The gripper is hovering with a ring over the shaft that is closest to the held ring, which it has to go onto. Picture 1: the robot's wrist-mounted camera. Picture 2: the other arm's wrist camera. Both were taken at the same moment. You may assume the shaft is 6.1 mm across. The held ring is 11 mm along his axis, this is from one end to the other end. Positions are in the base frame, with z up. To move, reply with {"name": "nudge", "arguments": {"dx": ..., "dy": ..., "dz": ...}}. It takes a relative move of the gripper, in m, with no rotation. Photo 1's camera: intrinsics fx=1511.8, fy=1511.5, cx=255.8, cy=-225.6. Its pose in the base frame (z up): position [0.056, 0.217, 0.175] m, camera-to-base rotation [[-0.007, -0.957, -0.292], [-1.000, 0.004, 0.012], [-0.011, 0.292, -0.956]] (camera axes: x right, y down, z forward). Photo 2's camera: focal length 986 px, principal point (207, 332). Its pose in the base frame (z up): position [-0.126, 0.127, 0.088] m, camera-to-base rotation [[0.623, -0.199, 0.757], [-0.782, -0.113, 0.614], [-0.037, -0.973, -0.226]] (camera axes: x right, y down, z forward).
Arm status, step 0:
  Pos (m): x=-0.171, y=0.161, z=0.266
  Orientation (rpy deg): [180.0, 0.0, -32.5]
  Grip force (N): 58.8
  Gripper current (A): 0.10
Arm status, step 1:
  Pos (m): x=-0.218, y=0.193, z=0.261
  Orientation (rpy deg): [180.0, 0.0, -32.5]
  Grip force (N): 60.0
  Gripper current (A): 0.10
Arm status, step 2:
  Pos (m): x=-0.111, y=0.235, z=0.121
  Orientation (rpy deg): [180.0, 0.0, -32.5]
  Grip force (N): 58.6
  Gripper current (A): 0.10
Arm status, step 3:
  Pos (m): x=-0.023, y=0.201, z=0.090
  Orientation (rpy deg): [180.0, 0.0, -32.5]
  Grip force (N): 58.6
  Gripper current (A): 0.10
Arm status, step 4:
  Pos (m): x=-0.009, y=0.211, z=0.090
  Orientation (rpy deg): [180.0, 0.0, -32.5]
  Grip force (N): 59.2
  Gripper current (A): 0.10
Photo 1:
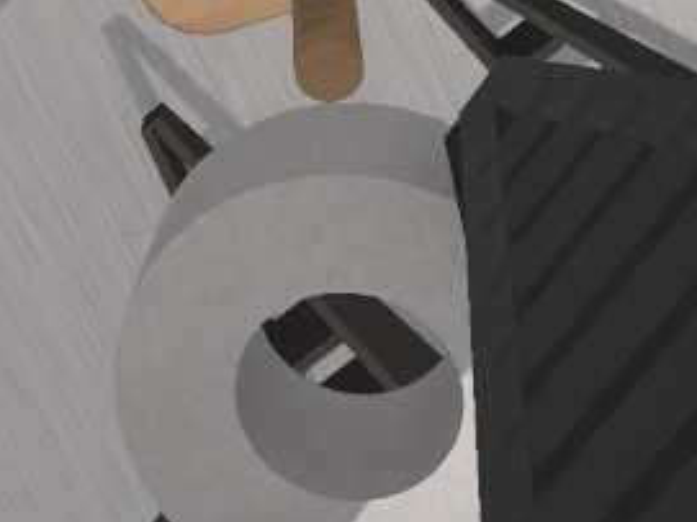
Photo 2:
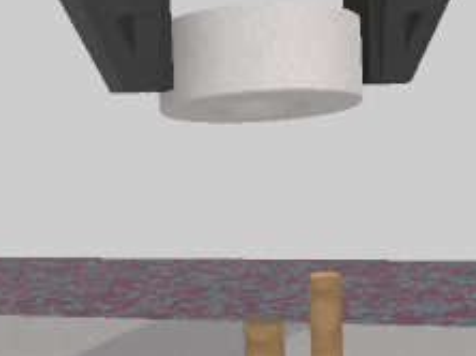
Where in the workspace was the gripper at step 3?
x=-0.023, y=0.201, z=0.090

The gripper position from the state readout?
x=-0.009, y=0.211, z=0.090

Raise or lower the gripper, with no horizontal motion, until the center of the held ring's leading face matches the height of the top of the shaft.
{"name": "nudge", "arguments": {"dx": 0.000, "dy": 0.000, "dz": -0.031}}

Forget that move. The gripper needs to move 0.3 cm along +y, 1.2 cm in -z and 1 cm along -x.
{"name": "nudge", "arguments": {"dx": -0.010, "dy": 0.003, "dz": -0.012}}
